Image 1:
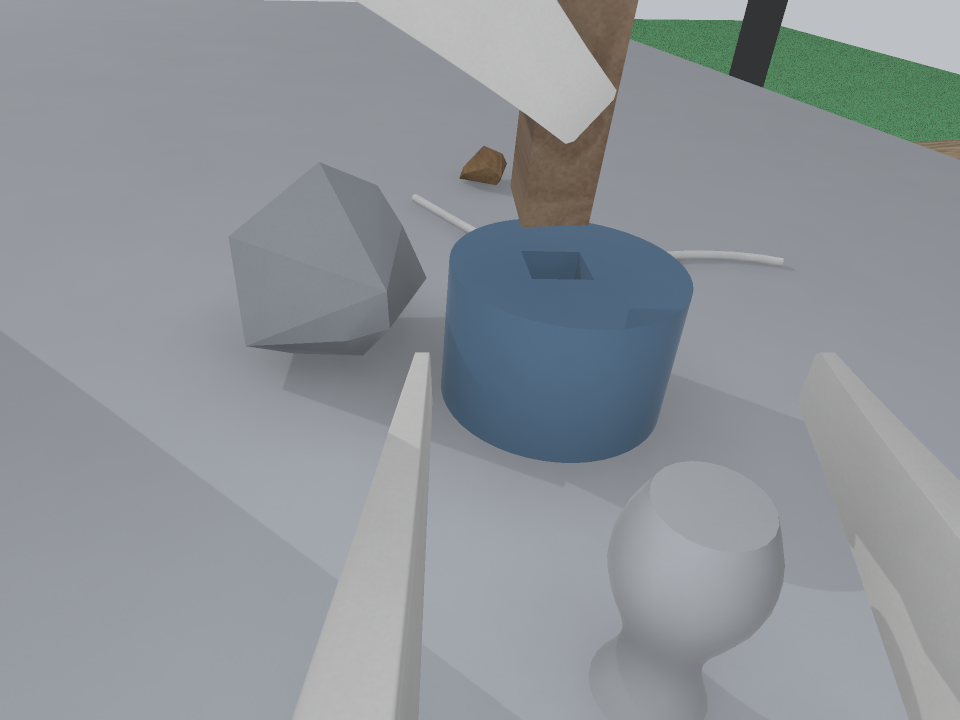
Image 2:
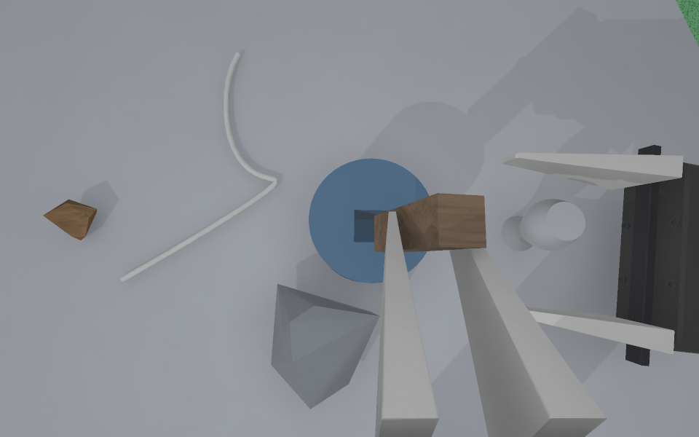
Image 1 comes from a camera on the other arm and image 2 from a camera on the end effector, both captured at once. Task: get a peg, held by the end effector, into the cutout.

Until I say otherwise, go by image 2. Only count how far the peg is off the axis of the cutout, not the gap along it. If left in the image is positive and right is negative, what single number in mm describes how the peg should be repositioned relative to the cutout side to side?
+8.9 mm

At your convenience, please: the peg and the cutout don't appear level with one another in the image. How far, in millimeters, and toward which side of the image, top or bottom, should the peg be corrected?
Toward the top, 7.6 mm

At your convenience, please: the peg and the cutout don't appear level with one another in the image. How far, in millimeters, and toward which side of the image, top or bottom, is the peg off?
Toward the bottom, 7.6 mm

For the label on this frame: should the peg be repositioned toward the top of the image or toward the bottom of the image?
Top

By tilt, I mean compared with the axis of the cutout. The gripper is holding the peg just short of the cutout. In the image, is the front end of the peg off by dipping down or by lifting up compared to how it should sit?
up

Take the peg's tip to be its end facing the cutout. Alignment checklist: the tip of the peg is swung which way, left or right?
left
